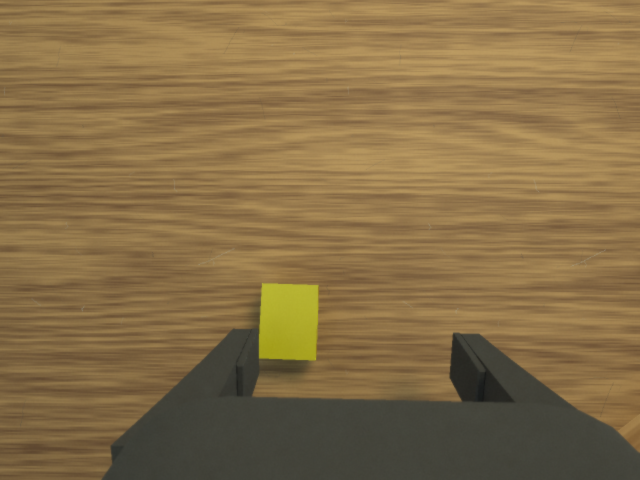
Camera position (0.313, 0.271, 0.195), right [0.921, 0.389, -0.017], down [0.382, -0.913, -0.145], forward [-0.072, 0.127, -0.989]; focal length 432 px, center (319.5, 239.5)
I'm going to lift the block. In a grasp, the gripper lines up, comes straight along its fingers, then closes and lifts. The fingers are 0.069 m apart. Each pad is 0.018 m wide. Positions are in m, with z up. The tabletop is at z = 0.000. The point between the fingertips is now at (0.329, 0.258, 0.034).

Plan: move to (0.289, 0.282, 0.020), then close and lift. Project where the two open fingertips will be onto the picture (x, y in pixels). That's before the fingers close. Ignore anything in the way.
(198, 253) and (366, 255)

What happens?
The fingers miss it, and close on air.

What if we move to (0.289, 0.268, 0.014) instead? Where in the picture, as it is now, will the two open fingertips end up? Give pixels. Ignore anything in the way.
(187, 286) and (353, 289)
